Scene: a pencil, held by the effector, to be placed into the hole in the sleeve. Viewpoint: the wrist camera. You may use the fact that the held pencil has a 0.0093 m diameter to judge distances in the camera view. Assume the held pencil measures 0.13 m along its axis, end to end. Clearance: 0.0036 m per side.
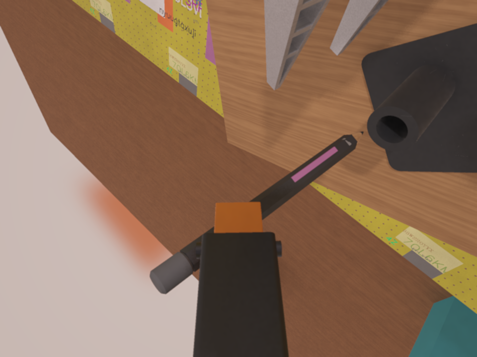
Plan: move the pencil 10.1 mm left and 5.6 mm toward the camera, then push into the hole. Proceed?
No. That move goes the wrong way. Tilt the pencil's back end 6.1° right, pivoting on its leading end. Move the pencil 10.1 mm right and 5.6 mm toward the camera. Then slide it straight in.

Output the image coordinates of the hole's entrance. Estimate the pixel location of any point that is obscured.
(391, 129)

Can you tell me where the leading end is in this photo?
(362, 132)

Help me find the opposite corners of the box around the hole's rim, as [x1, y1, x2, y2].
[376, 115, 407, 143]

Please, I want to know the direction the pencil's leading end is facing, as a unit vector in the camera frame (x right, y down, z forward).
[0.72, -0.46, 0.51]

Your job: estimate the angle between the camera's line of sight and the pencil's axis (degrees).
37.9°

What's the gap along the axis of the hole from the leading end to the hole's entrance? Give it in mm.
8.8 mm

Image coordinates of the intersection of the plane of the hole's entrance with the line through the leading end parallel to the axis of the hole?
(370, 124)

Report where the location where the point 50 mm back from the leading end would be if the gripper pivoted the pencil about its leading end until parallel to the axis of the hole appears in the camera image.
(312, 184)
